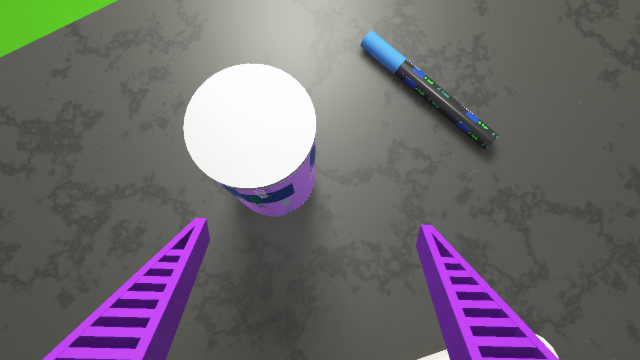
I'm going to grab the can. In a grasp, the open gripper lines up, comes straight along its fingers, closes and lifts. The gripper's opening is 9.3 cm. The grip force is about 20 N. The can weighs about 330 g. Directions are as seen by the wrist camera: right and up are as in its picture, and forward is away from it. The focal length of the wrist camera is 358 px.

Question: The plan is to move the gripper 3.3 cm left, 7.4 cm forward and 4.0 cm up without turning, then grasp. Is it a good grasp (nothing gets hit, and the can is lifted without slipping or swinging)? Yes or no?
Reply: Yes

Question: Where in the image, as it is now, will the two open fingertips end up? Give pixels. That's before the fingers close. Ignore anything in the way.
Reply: [192, 152] and [335, 156]

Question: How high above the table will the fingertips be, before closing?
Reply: 6.7 cm
